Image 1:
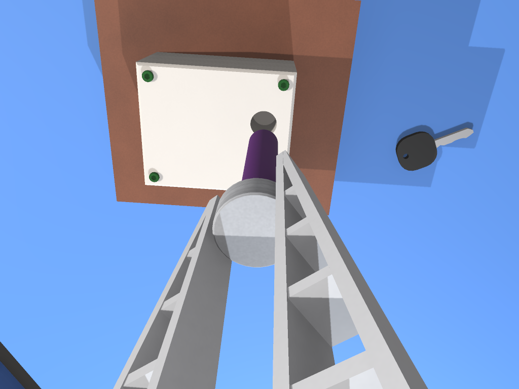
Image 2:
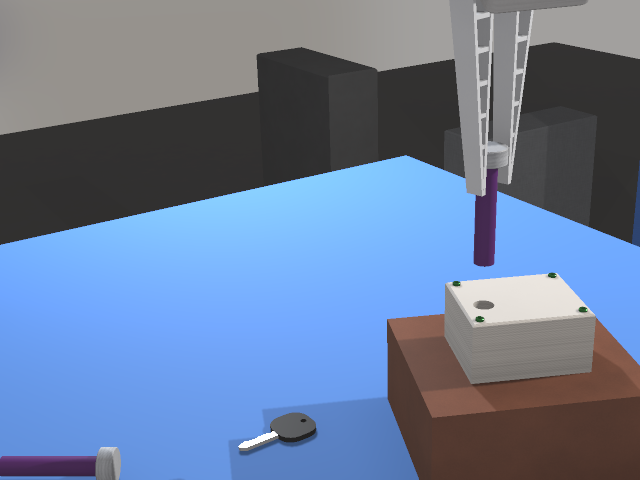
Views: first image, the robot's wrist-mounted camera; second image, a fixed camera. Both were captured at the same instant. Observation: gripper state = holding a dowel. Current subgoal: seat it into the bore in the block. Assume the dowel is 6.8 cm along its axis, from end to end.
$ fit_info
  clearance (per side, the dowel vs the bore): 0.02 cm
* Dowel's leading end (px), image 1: (263, 143)
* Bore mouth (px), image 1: (263, 124)
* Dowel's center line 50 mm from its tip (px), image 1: (258, 199)
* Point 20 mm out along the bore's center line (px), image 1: (262, 137)
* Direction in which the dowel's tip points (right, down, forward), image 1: [0.03, -0.44, 0.90]
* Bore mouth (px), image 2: (483, 304)
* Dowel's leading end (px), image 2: (483, 262)
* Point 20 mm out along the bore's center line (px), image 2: (484, 273)
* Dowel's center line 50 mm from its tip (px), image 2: (486, 178)
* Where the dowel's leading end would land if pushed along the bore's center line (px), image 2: (482, 304)
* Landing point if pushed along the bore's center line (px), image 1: (264, 124)
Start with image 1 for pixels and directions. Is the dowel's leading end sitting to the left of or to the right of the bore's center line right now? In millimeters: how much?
Right, 1 mm
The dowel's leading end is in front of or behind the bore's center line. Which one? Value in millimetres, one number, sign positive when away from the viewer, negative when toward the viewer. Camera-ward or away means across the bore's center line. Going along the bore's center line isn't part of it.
0
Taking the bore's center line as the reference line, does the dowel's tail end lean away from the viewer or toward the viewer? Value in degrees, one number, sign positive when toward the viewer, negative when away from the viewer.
0.0
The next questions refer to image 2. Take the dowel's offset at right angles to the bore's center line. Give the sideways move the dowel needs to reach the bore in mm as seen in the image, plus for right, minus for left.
+1 mm
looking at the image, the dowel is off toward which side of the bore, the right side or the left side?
the left side
